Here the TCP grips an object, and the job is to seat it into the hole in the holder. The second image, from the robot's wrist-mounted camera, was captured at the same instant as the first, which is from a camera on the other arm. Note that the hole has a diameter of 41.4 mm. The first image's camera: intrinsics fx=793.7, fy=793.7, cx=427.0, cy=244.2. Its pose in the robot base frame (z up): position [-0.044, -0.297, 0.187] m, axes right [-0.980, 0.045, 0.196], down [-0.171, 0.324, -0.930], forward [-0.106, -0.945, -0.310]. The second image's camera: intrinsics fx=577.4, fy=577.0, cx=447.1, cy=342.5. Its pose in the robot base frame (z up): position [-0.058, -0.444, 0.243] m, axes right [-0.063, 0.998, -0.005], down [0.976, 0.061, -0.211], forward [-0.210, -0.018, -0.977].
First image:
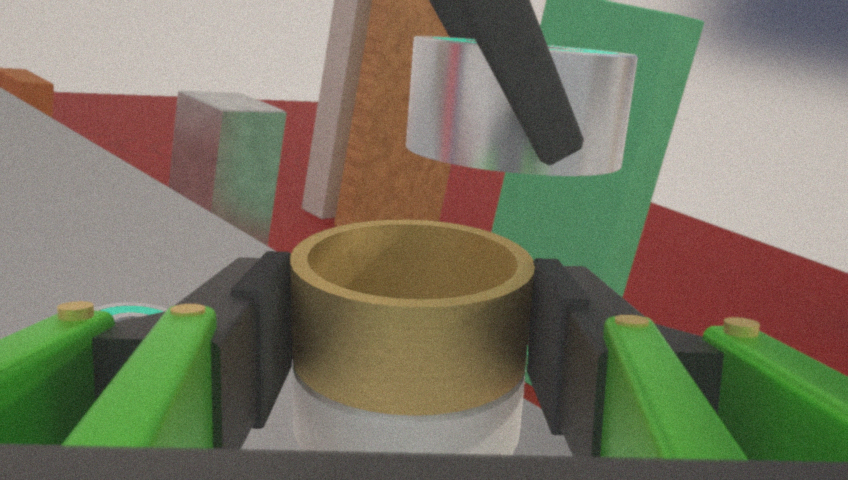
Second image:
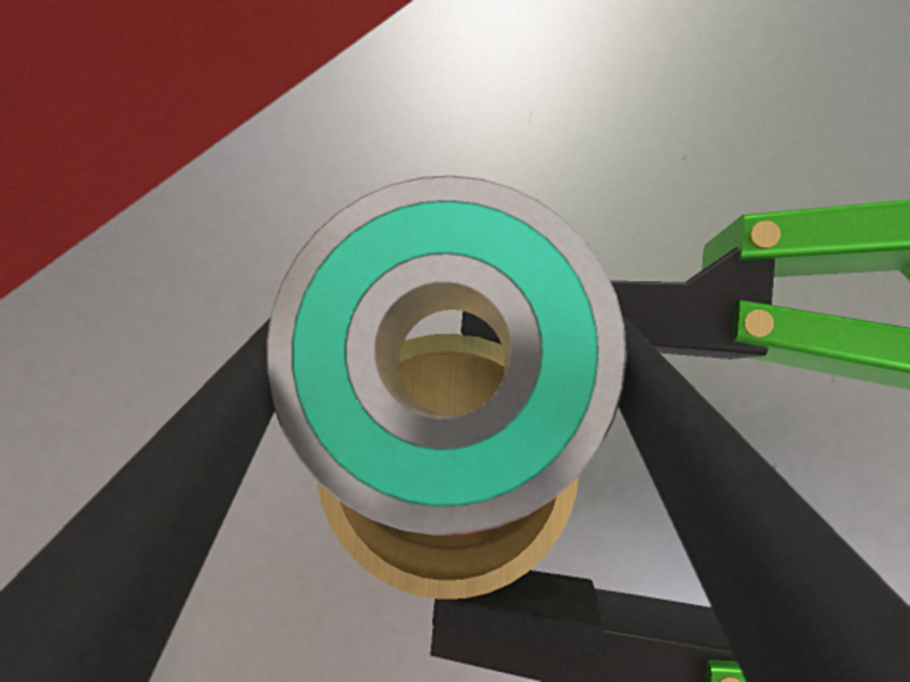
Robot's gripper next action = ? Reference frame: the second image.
Swing the object's tail end 3 degrees to the right and 3 degrees toward the bottom of the picture, pivoting on its leading end. Move the object 1 mm to the left and 18 mm toward the bottom of the picture. Then push it straight in.
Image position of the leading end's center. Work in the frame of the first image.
[512, 153]
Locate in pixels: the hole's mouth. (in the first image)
[412, 257]
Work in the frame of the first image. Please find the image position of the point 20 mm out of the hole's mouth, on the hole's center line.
[416, 158]
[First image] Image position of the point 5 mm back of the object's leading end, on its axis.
[515, 127]
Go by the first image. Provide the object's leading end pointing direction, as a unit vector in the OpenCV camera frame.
[-0.08, 0.96, 0.27]
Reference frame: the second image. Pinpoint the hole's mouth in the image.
[447, 464]
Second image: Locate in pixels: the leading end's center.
[452, 361]
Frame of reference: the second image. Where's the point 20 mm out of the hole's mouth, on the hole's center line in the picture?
[447, 486]
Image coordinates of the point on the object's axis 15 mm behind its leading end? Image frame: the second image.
[445, 353]
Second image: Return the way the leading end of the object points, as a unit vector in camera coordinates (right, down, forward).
[0.06, 0.10, 0.99]
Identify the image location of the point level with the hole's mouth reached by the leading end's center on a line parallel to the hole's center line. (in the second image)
[451, 364]
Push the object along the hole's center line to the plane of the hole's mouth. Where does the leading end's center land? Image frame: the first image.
[504, 258]
